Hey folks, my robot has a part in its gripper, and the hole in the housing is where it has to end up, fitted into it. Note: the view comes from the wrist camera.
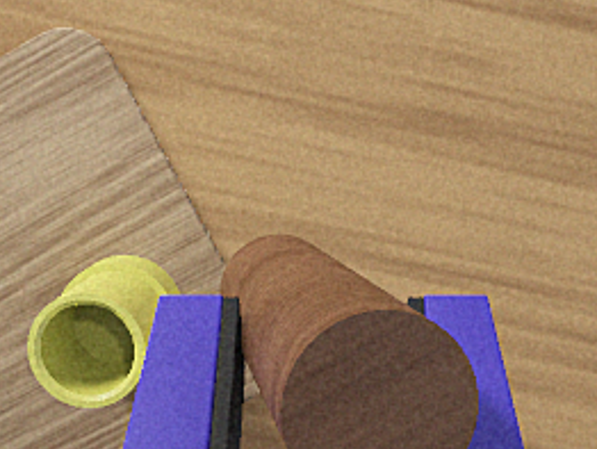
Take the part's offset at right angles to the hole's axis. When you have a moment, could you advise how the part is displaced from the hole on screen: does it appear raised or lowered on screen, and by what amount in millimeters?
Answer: Raised, 24.0 mm
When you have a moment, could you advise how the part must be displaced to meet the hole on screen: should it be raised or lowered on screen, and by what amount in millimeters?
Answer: Lowered, 24.0 mm
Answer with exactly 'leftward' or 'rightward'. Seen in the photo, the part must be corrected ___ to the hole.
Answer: leftward
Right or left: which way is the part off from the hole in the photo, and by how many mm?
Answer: Right, 45.0 mm
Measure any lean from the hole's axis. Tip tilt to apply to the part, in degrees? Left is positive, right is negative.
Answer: -10°
